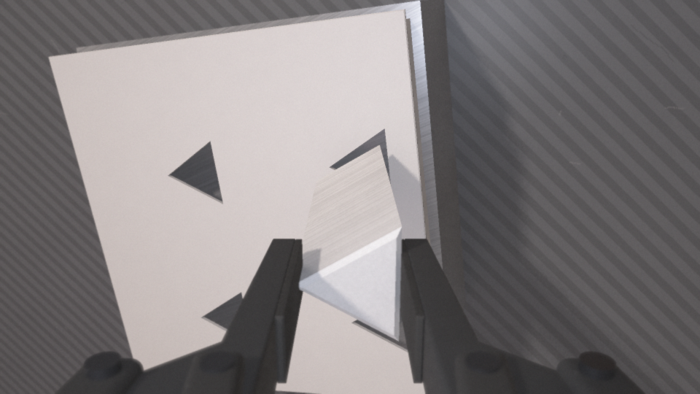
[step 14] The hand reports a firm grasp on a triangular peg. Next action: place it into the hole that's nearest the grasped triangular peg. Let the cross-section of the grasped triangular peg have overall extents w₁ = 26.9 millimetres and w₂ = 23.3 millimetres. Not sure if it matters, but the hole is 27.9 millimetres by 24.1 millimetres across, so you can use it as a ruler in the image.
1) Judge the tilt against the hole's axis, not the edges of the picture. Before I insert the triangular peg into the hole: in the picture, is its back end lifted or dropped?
Lifted
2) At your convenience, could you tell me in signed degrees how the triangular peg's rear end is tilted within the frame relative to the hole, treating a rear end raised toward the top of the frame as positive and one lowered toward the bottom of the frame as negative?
+3.8°
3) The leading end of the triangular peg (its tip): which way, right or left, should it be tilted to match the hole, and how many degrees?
Right, 15.6°
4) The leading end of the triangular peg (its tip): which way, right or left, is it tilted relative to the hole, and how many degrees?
Left, 15.6°
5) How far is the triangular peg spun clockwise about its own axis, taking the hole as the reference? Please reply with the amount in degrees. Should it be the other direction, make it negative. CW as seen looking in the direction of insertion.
7.0
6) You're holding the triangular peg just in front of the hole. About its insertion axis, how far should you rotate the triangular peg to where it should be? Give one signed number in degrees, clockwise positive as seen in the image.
-7.0°
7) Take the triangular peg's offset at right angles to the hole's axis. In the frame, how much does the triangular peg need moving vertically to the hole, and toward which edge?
3.2 mm, toward the top edge
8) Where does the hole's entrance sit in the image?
[368, 165]
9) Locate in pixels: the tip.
[358, 179]
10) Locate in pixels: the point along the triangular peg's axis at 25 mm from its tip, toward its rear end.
[359, 198]
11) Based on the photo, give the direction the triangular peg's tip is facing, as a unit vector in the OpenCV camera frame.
[0.00, -0.27, 0.96]
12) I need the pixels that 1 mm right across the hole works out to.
2.5
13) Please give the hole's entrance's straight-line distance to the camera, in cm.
21.8 cm
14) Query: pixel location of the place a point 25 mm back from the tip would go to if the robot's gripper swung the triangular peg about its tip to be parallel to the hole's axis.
[339, 201]
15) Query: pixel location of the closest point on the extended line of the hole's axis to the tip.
[362, 171]
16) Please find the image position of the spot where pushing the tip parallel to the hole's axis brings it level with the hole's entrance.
[364, 172]
